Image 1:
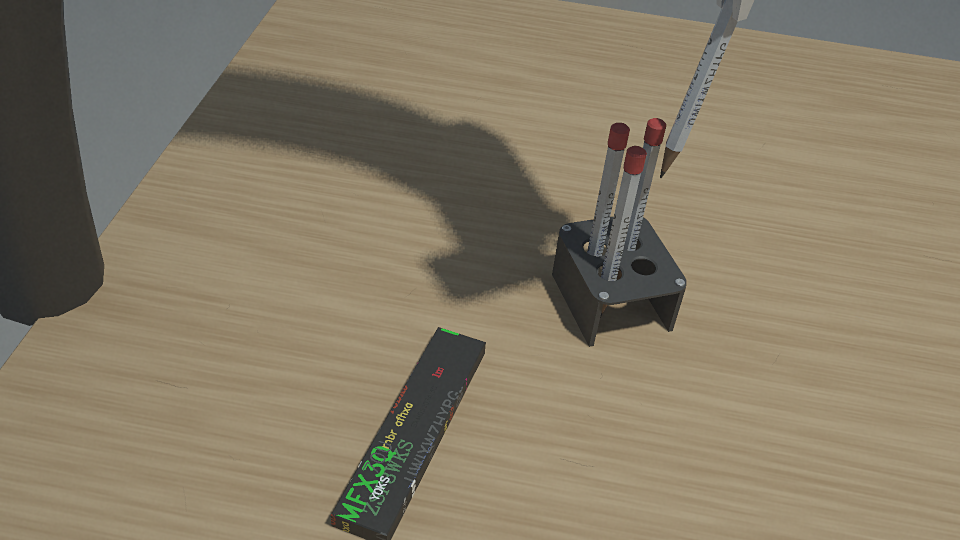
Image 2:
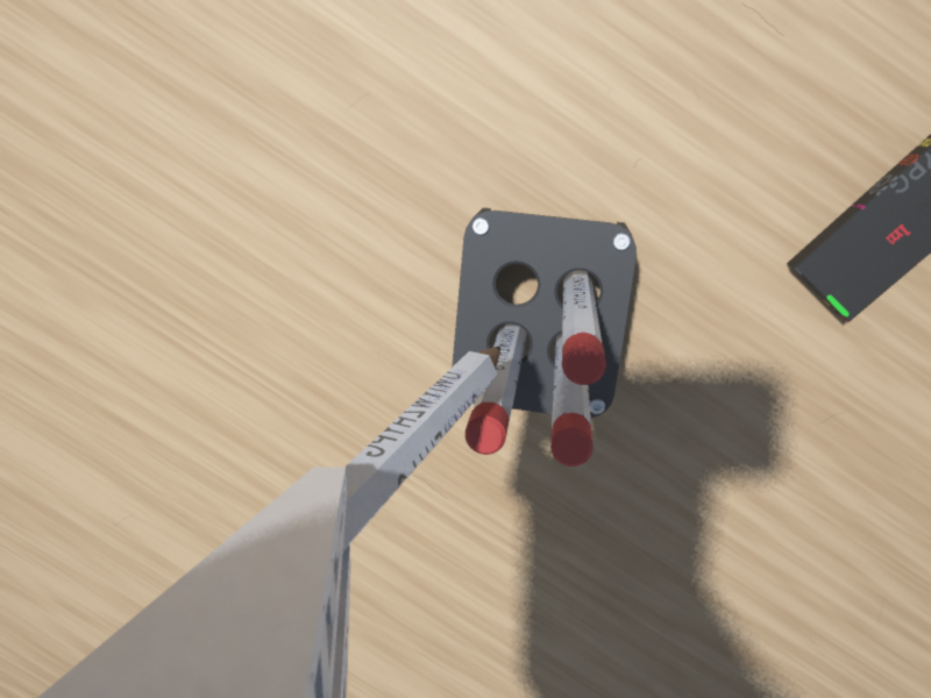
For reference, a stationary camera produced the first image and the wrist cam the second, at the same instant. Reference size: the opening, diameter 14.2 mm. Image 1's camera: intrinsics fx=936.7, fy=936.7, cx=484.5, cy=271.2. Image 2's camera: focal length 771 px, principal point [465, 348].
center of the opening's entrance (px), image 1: [643, 265]
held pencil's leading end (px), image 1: [660, 177]
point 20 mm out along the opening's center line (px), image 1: [650, 239]
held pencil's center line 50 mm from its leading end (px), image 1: [695, 95]
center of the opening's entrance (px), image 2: [516, 284]
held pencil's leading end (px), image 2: [499, 347]
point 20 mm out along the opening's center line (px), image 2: [512, 297]
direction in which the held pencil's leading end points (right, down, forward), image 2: [0.31, -0.28, 0.91]
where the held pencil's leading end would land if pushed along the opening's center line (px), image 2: [513, 300]
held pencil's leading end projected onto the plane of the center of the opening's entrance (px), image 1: [640, 259]
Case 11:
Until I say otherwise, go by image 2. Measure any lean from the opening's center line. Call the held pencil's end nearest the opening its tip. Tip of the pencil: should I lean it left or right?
Left.
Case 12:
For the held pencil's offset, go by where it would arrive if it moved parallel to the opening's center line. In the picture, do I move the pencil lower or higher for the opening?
Move it higher in the picture.
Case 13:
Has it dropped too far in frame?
Yes
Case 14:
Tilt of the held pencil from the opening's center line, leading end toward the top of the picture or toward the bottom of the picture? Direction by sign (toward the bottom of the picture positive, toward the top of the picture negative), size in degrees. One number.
-1.1
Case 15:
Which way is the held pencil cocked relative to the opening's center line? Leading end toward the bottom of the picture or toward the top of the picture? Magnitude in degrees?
up, 1.1°
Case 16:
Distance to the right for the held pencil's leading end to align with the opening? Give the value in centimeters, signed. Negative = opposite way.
0.1
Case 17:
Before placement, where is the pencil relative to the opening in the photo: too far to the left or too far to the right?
It's too far to the left.
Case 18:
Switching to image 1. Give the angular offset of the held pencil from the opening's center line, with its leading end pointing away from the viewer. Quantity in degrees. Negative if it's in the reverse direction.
-7.8
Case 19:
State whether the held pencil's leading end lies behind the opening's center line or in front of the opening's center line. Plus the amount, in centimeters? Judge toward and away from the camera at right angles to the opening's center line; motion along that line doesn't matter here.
behind, 0.5 cm
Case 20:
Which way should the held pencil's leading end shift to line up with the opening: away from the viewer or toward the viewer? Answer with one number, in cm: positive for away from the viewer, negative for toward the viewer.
-0.5
